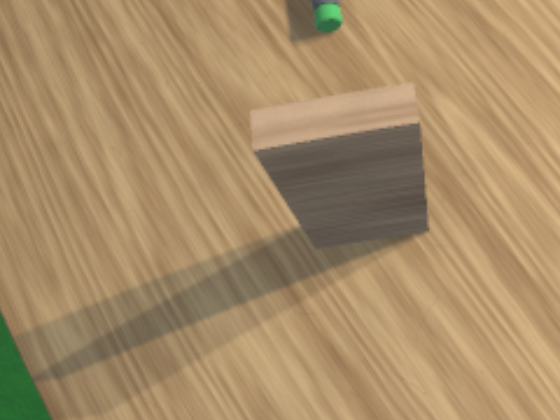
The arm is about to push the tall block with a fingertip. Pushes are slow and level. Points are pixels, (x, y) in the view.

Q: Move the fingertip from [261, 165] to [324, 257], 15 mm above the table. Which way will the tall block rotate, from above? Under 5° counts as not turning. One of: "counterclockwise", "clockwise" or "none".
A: counterclockwise
